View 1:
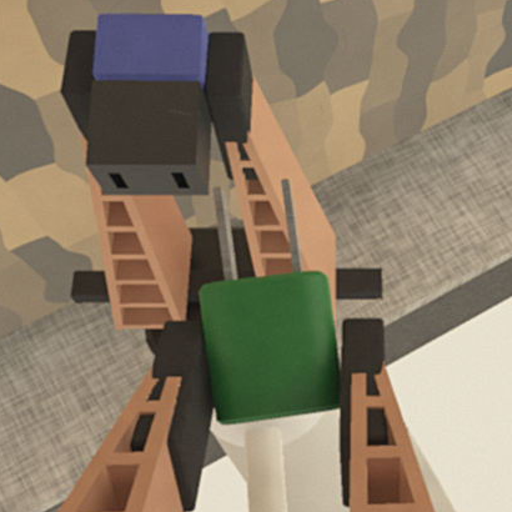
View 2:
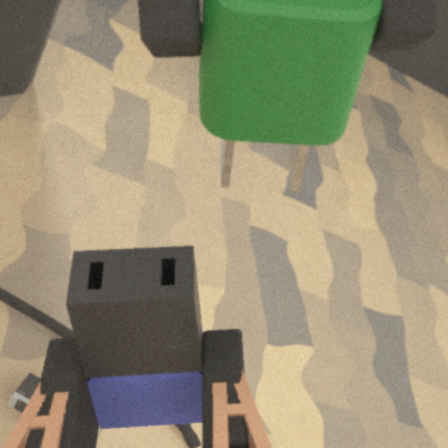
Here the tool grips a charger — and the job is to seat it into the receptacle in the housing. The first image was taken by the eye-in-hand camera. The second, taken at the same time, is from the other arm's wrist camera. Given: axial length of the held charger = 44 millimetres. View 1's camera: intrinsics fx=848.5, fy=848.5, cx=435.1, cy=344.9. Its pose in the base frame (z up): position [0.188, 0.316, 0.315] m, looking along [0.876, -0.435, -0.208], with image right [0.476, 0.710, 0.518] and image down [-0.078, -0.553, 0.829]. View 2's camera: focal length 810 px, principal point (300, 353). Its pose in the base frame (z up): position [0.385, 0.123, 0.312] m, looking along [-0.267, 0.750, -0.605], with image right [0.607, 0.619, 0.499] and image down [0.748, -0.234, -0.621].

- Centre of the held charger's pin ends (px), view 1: (252, 185)
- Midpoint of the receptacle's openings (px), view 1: (149, 180)
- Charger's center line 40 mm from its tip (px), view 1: (280, 392)
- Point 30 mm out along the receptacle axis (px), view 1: (141, 317)
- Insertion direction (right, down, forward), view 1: [-0.04, -0.96, 0.27]
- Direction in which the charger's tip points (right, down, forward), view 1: [-0.13, -0.99, 0.01]
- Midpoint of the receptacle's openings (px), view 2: (132, 273)
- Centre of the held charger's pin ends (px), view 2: (259, 177)
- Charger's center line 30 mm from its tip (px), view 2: (281, 47)
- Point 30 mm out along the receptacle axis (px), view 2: (104, 124)
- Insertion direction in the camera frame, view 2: [-0.02, 0.67, 0.74]
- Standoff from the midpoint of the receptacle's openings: 8.7 mm
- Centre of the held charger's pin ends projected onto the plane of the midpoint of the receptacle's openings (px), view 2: (260, 214)
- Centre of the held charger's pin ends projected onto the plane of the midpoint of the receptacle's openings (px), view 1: (253, 144)
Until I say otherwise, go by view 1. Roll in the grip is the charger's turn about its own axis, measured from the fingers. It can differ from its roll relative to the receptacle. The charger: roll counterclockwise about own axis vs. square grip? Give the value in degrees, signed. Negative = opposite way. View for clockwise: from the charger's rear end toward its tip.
-1
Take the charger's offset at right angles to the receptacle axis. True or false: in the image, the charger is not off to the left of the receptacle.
True
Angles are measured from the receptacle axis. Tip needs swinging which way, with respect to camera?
Away from the camera.
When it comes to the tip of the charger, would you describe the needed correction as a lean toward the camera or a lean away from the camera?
Away
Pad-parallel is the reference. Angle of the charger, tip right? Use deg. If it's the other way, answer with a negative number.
-7
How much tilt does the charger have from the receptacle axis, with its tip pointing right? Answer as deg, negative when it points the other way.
-10
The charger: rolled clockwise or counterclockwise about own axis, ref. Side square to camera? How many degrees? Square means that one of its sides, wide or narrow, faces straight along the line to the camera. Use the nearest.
Counterclockwise, 5°
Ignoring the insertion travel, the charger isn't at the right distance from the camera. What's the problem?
It's too close to the camera.
